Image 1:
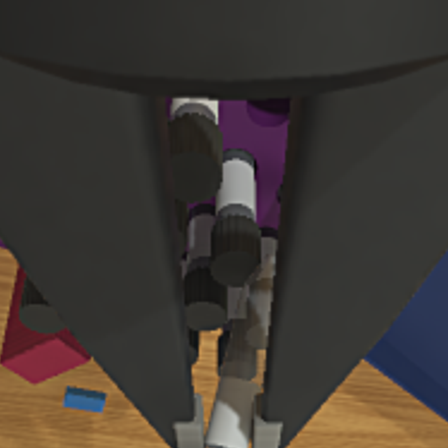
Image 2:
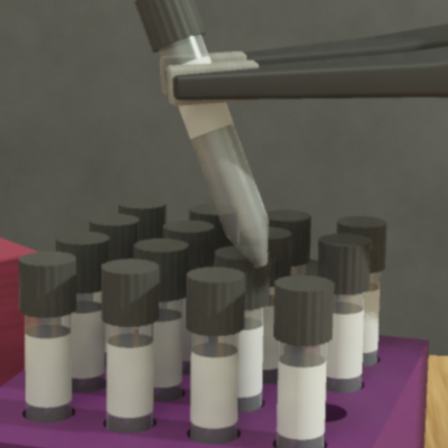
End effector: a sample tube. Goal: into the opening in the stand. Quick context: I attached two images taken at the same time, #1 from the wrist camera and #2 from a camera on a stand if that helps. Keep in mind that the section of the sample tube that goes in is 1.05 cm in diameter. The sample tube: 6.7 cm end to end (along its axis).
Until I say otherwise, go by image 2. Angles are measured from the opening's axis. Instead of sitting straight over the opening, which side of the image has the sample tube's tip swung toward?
Right
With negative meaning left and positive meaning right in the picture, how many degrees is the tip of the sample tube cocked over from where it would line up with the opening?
22°
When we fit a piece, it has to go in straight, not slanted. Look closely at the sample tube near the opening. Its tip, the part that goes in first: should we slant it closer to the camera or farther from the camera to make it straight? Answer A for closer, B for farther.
B
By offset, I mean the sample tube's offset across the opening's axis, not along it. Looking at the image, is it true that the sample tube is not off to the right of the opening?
Yes
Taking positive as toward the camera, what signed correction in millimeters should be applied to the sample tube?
-2.9 mm
